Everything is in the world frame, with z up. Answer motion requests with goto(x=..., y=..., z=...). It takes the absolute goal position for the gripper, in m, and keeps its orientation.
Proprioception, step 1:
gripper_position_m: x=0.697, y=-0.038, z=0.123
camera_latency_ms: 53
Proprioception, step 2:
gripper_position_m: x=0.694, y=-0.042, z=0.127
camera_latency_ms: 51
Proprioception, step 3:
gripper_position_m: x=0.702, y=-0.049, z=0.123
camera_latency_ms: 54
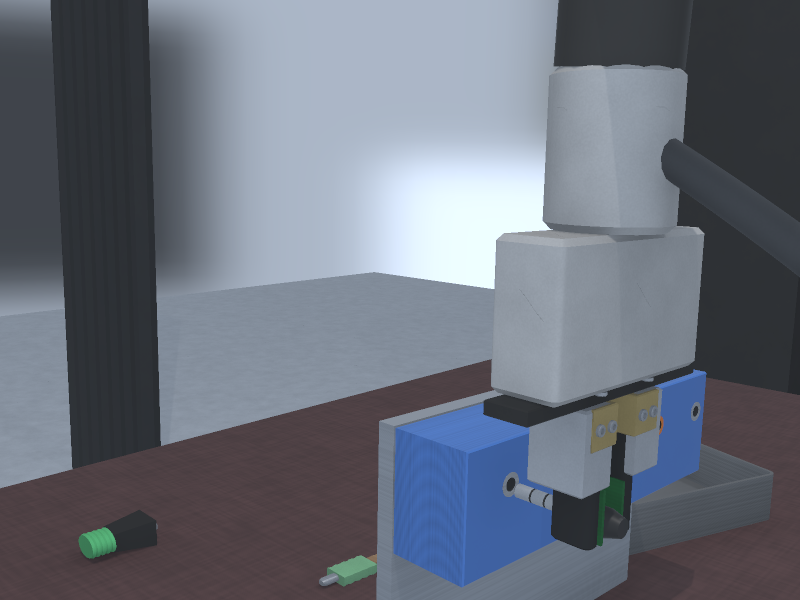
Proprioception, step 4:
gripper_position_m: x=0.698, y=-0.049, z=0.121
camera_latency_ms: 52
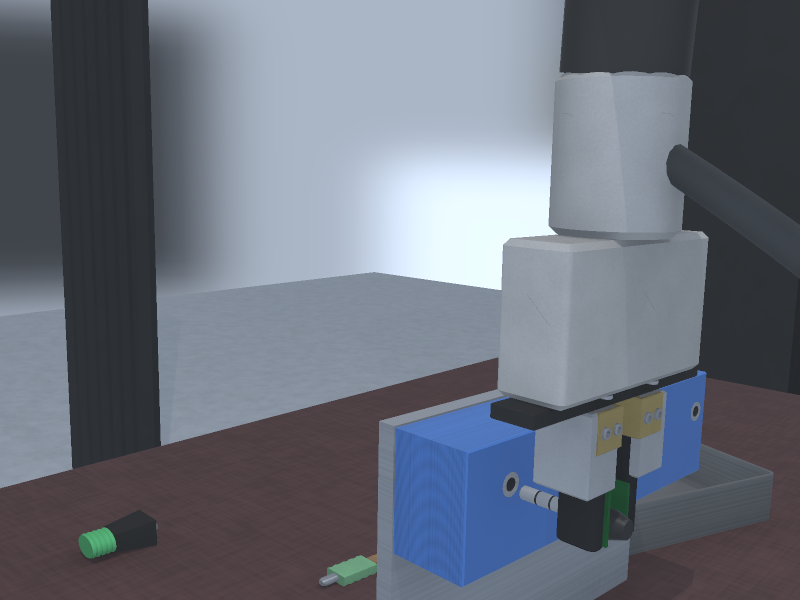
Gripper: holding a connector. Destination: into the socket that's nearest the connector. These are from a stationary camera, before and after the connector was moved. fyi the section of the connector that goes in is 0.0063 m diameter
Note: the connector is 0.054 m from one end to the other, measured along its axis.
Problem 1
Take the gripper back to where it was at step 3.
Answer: goto(x=0.702, y=-0.049, z=0.123)
